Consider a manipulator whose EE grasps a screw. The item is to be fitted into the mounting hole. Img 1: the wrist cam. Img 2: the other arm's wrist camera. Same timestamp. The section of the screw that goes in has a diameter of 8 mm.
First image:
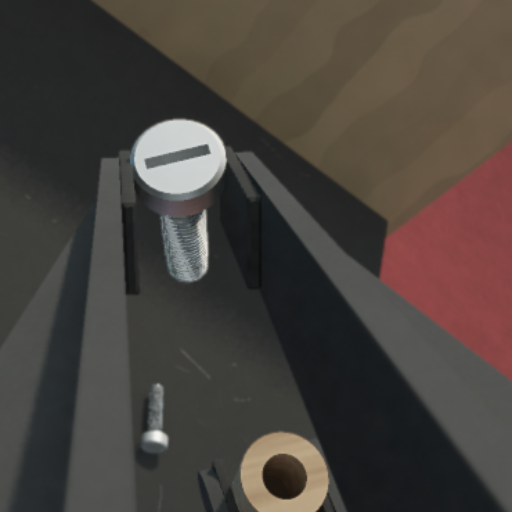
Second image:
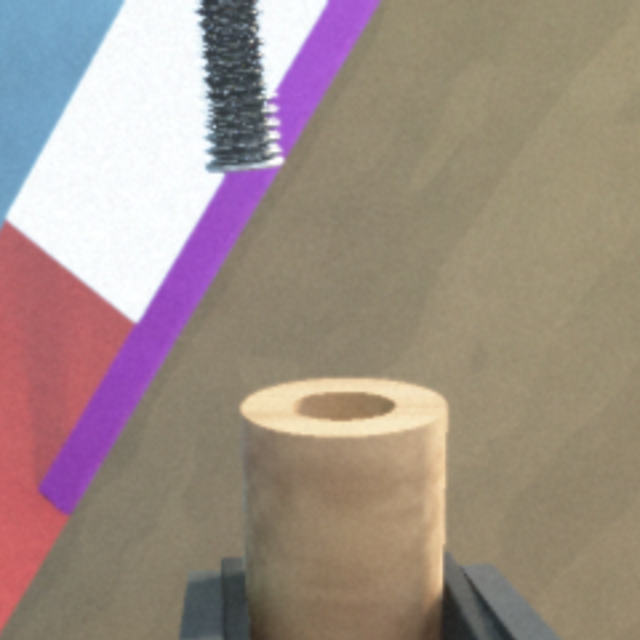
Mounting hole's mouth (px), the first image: (284, 476)
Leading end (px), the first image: (187, 264)
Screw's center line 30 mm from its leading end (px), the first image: (179, 182)
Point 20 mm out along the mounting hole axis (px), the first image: (301, 452)
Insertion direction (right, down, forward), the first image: [0.01, 0.47, 0.88]
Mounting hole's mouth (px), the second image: (343, 405)
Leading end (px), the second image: (243, 168)
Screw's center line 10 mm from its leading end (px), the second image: (233, 60)
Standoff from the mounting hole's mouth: 12.4 mm
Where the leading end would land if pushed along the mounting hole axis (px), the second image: (246, 294)
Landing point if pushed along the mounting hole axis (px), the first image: (185, 289)
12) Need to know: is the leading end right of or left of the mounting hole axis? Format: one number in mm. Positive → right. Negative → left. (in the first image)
-28.6
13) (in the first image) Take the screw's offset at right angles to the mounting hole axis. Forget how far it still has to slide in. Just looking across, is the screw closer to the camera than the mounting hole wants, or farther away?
farther away
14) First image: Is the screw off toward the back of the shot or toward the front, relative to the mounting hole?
Toward the back
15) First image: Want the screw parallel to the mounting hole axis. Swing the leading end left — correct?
Yes
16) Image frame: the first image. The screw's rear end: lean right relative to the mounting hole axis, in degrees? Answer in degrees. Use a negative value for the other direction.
-6
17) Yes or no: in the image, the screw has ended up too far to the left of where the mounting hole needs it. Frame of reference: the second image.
Yes
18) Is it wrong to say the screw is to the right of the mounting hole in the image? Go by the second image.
Yes
